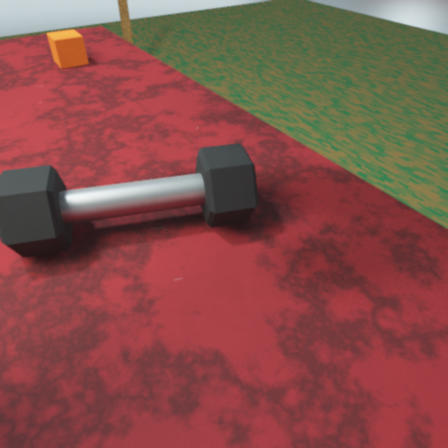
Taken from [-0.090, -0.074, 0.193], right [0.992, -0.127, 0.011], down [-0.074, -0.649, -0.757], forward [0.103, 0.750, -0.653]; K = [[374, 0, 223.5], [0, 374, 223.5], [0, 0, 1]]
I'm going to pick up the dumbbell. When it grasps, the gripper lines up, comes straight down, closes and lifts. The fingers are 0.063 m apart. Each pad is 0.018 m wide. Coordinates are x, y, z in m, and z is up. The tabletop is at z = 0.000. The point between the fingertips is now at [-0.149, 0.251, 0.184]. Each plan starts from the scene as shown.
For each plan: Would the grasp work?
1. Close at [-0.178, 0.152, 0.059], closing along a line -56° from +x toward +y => No
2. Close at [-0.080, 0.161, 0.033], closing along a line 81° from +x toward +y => No
